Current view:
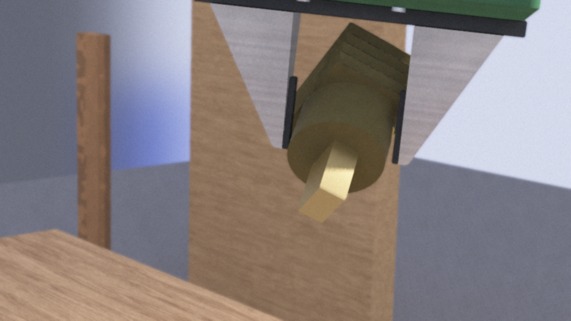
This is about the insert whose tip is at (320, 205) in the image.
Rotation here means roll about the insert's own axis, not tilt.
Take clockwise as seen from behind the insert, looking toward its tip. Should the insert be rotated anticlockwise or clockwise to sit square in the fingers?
Clockwise
